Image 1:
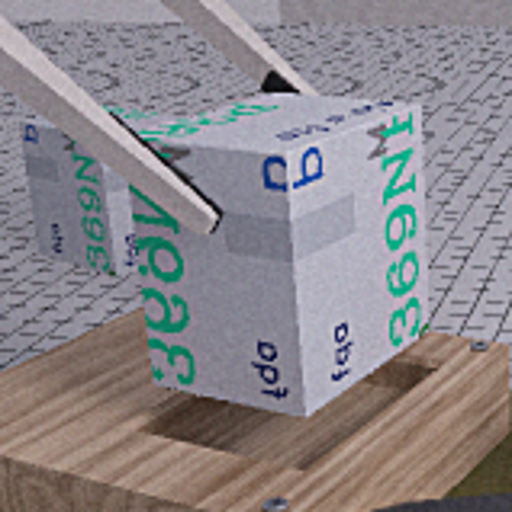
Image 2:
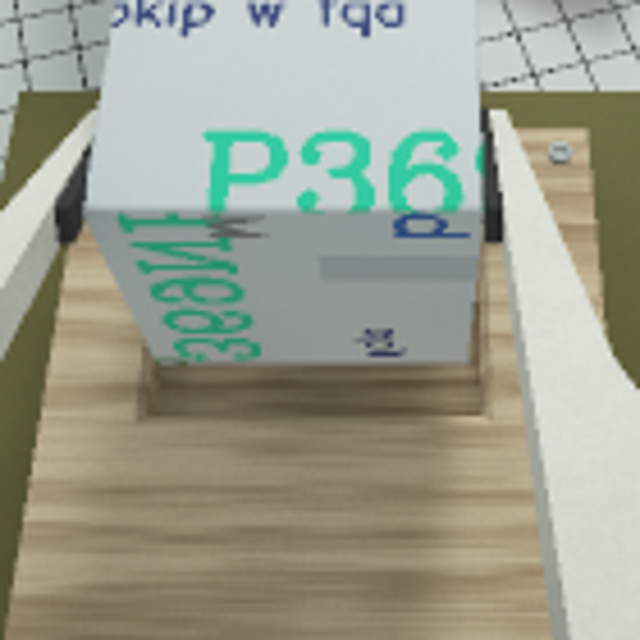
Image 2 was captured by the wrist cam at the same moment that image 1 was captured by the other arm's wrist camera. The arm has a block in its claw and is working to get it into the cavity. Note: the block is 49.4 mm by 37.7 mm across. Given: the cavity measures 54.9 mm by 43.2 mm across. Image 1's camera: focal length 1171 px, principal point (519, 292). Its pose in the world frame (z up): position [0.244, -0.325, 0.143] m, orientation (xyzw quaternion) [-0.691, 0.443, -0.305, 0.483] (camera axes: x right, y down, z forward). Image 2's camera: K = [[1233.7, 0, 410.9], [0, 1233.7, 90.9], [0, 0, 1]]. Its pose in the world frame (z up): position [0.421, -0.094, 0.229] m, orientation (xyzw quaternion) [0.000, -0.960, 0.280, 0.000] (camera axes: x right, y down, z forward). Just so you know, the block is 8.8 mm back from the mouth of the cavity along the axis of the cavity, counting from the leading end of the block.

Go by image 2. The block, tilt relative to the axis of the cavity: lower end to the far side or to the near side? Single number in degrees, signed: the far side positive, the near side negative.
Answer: 0
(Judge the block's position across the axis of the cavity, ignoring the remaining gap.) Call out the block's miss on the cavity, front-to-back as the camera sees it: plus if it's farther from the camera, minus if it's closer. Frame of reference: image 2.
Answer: +2.4 mm
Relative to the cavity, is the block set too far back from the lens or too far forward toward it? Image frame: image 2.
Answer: Too far back from the lens, 2.4 mm.
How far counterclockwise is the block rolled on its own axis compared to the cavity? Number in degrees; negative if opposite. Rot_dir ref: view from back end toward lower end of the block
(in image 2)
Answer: 0
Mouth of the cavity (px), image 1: (293, 392)
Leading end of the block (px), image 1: (299, 357)
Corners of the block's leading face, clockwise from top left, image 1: (157, 385), (294, 309), (427, 332), (305, 418)
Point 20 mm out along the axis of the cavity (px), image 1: (286, 308)
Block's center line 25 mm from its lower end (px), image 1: (290, 249)
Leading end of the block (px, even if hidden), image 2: (316, 255)
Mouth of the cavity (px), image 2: (319, 289)
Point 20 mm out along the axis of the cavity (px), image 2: (311, 238)
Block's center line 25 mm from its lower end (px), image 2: (305, 184)
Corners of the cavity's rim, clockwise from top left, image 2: (172, 178), (475, 178), (482, 413), (144, 413)
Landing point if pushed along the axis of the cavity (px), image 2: (320, 276)
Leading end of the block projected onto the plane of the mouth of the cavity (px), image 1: (302, 394)
